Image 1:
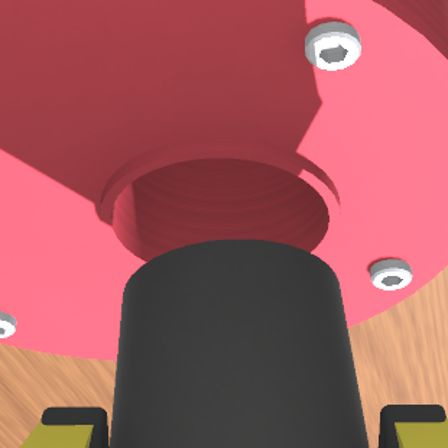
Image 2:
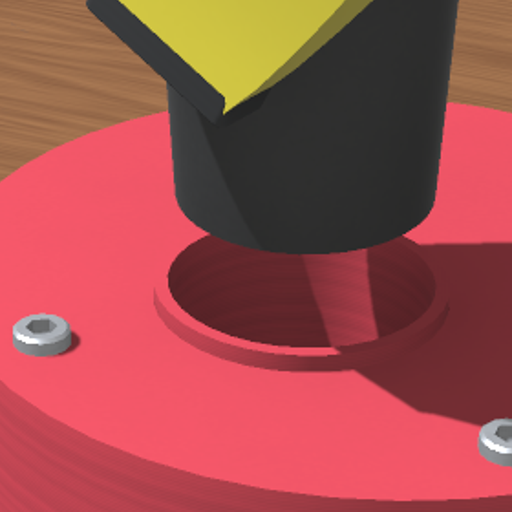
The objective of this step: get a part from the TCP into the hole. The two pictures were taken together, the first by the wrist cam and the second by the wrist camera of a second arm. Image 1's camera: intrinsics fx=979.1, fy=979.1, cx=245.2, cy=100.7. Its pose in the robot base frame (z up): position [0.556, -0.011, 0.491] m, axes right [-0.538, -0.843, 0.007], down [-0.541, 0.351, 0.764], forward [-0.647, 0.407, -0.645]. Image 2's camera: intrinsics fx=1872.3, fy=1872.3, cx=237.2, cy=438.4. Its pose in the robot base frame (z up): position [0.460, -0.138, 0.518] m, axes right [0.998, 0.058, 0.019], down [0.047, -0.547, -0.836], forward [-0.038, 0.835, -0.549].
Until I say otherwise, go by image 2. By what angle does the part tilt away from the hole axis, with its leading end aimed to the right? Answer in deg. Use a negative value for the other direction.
1
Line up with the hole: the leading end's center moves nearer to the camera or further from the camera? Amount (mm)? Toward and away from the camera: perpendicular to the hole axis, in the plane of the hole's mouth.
2.0 mm further
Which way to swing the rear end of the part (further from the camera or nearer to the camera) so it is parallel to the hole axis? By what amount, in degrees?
2° further
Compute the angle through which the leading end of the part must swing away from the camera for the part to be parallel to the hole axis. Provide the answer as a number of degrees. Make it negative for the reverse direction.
-2
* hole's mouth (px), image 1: [220, 223]
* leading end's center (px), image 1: [231, 297]
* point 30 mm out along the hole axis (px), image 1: [218, 428]
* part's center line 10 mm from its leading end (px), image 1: [235, 367]
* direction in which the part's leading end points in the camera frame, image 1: [-0.05, -0.76, 0.65]
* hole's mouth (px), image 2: [301, 279]
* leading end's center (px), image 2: [305, 189]
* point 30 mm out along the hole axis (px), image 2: [312, 34]
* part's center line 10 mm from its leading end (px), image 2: [306, 107]
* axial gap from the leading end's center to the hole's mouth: 12.5 mm
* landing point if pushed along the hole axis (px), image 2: [301, 287]
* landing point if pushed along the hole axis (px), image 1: [232, 219]
